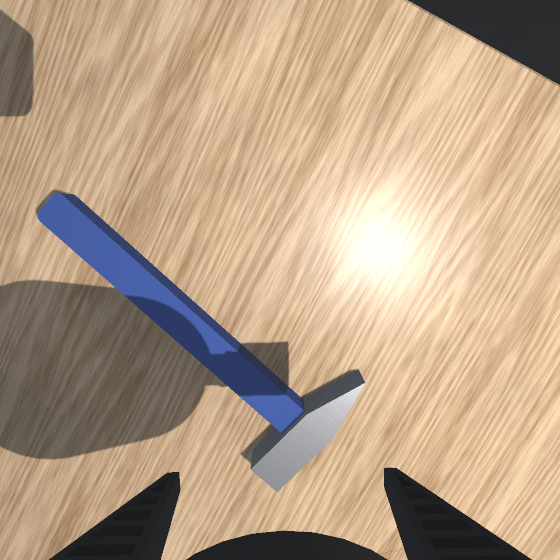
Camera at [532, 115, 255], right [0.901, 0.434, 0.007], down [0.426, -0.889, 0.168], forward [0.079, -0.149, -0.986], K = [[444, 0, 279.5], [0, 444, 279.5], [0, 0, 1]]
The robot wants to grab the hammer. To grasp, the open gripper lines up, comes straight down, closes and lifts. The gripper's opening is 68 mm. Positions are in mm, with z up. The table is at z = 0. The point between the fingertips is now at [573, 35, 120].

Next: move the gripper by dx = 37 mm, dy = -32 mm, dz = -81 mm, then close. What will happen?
The fingers miss it, and close on air.
